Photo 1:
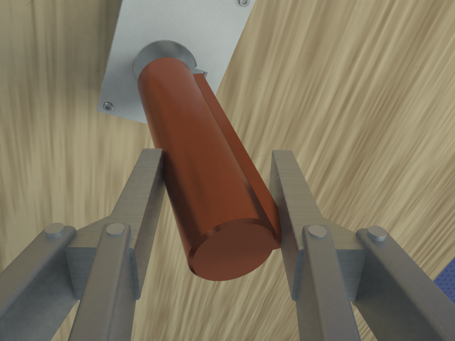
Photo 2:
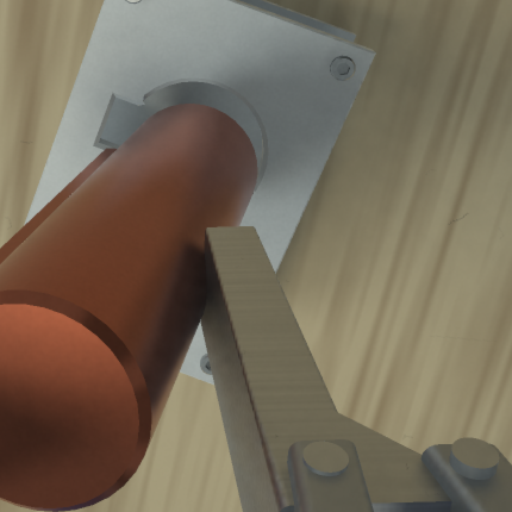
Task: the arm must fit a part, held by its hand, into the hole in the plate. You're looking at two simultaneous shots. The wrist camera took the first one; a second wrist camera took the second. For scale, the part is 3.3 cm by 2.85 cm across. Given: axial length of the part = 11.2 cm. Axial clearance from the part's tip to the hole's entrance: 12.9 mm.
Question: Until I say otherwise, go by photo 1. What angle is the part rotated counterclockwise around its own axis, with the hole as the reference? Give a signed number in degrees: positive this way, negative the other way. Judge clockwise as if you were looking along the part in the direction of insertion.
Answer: 21
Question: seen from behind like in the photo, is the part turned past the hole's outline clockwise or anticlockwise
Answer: anticlockwise
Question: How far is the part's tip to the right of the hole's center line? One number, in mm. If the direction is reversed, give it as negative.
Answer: 0.0
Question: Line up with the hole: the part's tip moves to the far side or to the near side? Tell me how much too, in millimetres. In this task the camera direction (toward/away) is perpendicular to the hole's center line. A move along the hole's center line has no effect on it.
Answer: 0.0 mm
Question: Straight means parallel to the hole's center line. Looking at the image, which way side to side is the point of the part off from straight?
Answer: Left
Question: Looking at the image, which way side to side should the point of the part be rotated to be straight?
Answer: Right
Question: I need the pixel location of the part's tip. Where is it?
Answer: [165, 83]
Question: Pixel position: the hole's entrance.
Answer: [165, 71]
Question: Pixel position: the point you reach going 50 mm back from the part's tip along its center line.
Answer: [188, 139]
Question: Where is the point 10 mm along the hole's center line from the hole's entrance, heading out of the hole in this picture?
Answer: [165, 80]
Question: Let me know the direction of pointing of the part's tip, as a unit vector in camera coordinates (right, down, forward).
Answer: [-0.29, -0.62, 0.73]
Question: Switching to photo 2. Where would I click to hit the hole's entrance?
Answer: [191, 152]
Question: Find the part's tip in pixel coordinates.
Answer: [191, 167]
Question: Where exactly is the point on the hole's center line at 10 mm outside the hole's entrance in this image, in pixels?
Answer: [191, 163]
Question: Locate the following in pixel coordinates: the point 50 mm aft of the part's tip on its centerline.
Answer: [142, 240]
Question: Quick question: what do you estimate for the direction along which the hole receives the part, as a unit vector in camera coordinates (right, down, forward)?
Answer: [0.12, -0.29, 0.95]
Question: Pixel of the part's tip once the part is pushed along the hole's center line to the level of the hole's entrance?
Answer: [191, 152]
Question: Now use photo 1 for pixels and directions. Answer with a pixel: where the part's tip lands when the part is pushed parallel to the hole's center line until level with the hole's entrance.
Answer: [165, 71]
